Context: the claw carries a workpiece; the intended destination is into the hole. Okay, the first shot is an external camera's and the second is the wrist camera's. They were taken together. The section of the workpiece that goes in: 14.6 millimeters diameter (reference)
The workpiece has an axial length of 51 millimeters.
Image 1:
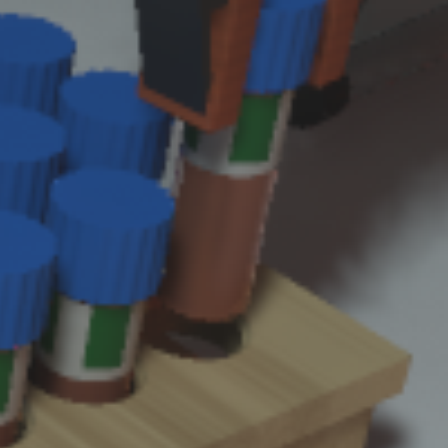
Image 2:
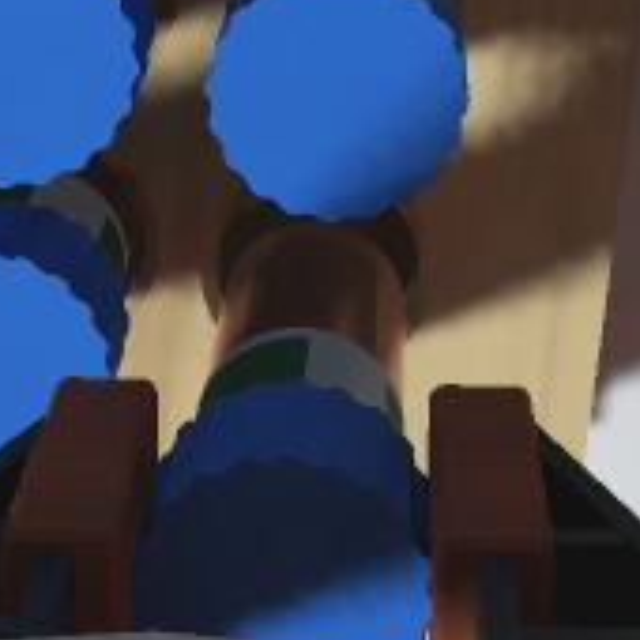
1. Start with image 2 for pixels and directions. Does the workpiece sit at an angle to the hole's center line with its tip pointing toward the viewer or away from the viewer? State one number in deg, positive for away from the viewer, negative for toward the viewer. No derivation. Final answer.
0
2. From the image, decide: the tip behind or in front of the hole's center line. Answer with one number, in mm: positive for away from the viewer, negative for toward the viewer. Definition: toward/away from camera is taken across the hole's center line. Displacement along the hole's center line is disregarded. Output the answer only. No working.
0.9
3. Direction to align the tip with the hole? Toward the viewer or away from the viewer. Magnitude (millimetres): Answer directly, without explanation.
0.9 mm toward
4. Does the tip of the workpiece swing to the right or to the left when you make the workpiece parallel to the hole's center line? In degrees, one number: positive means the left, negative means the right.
0
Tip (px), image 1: (200, 299)
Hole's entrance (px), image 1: (190, 326)
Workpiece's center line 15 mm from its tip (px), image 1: (217, 213)
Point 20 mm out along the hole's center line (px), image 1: (213, 211)
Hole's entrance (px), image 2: (316, 272)
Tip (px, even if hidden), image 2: (314, 303)
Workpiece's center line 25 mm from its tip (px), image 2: (300, 424)
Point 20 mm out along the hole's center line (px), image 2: (308, 360)
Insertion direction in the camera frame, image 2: [0.01, -0.21, 0.98]
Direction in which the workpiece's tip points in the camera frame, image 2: [0.01, -0.21, 0.98]
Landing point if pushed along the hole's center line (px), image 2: (316, 282)
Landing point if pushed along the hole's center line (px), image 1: (194, 328)
